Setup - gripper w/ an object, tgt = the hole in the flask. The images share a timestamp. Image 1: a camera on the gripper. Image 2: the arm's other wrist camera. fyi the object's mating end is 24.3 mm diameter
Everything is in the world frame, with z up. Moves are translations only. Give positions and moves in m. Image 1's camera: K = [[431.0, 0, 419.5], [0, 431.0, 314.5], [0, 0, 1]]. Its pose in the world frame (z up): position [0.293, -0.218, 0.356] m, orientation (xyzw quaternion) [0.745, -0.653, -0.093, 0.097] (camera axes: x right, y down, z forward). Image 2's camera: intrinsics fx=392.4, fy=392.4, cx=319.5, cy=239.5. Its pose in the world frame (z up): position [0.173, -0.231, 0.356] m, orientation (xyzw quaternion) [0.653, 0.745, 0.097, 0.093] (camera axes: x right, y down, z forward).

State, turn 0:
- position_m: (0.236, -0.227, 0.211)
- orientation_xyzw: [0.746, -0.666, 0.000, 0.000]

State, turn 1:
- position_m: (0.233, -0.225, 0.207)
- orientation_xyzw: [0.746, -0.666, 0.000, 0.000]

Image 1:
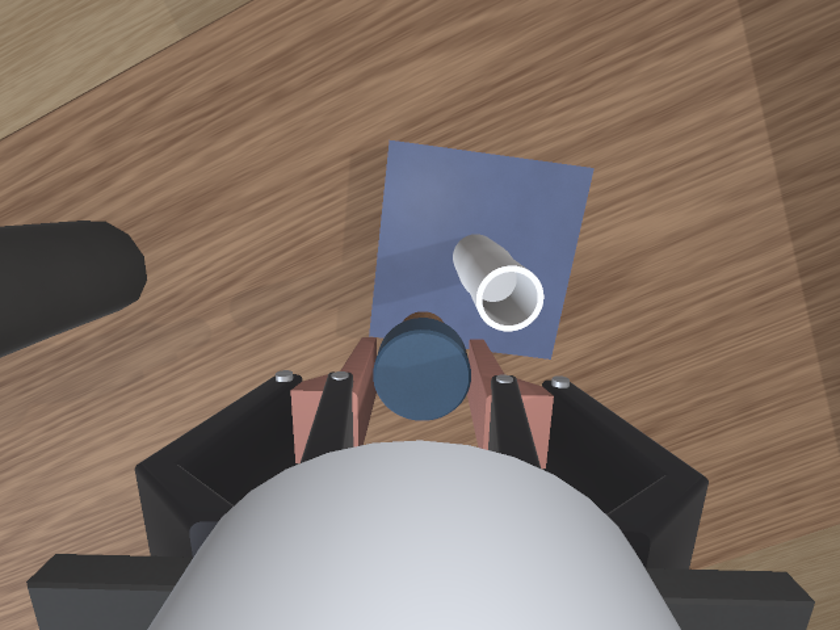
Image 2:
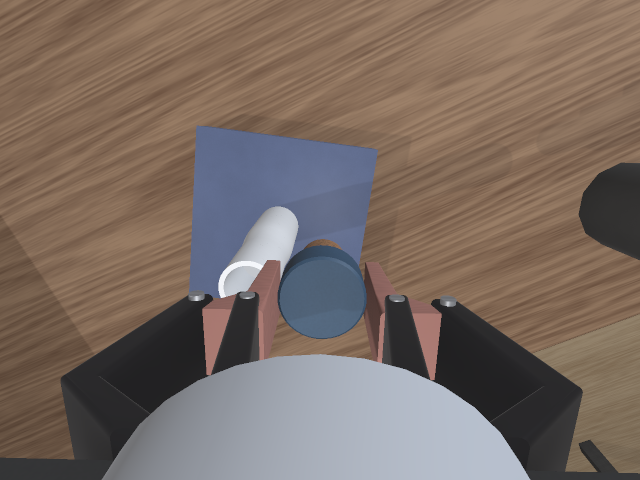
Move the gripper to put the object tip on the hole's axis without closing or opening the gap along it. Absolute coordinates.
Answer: (0.254, -0.261, 0.207)
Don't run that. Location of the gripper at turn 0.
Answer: (0.236, -0.227, 0.211)
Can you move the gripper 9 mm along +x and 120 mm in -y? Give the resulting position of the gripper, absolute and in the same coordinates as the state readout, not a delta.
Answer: (0.242, -0.345, 0.207)
